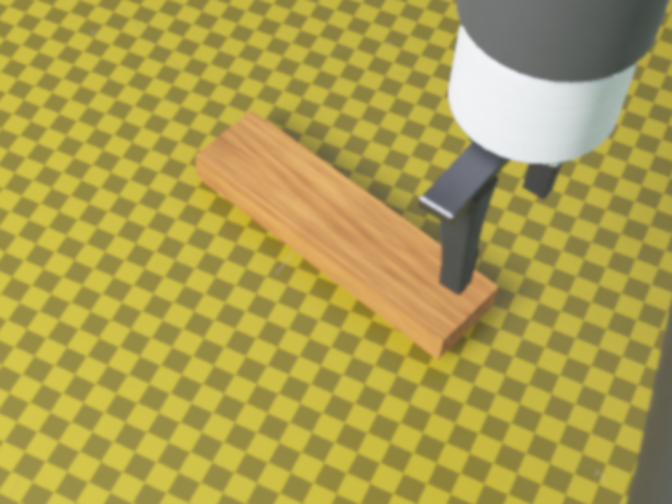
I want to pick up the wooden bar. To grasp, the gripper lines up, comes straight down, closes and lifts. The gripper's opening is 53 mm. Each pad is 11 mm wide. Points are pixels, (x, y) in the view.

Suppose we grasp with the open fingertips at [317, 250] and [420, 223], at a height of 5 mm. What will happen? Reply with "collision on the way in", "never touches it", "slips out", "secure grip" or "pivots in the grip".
collision on the way in
